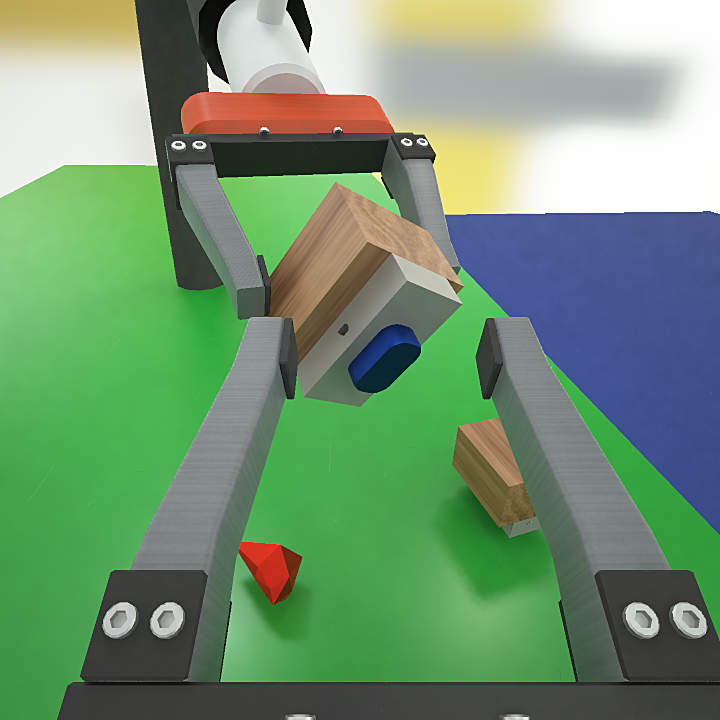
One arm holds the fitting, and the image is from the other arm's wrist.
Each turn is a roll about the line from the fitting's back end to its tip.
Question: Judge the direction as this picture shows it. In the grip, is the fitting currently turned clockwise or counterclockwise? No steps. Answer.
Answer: Clockwise

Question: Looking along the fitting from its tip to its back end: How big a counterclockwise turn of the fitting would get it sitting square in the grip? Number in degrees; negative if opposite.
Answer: 29.7
